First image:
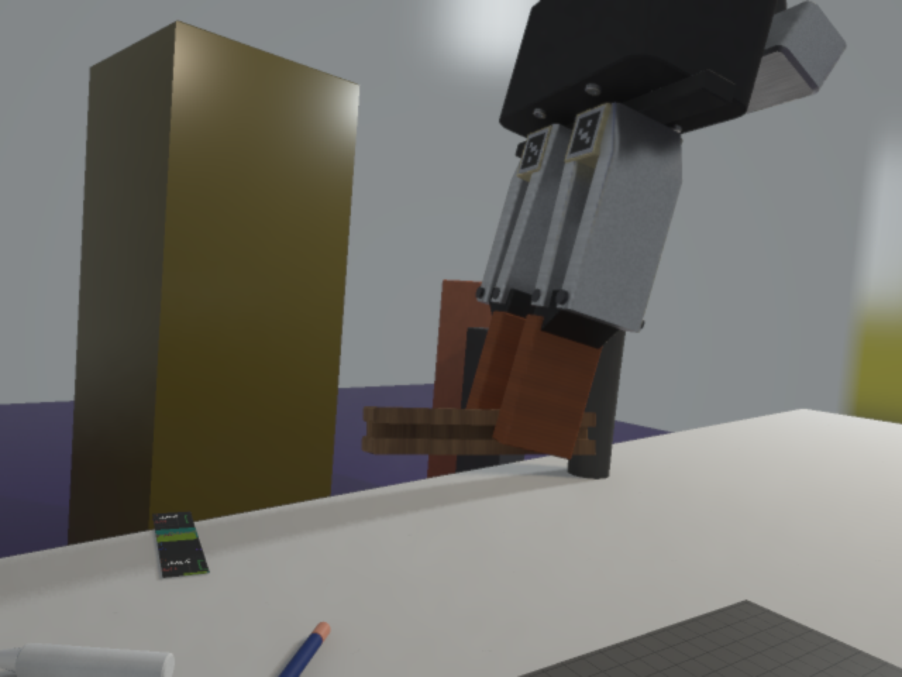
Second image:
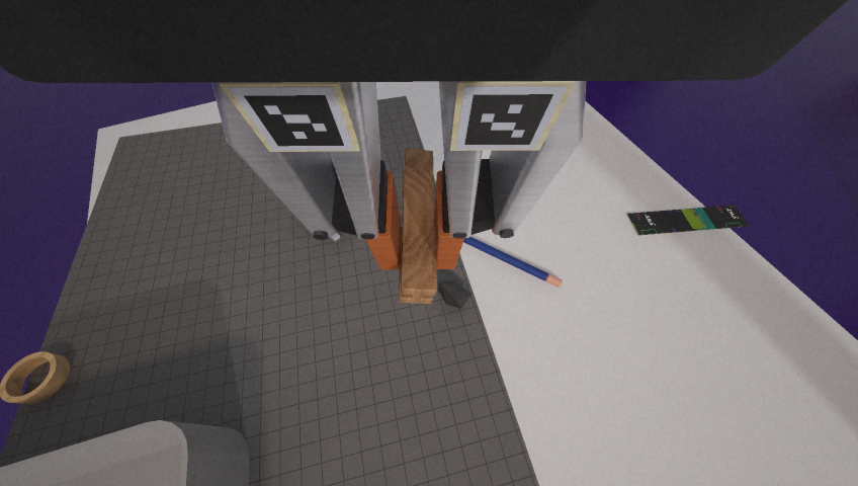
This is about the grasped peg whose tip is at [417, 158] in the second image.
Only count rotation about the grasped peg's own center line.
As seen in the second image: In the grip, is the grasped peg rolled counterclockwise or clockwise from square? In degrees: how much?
clockwise, 9°
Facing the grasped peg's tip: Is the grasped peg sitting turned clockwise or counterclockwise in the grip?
counterclockwise
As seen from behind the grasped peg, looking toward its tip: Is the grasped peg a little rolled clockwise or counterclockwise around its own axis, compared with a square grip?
clockwise
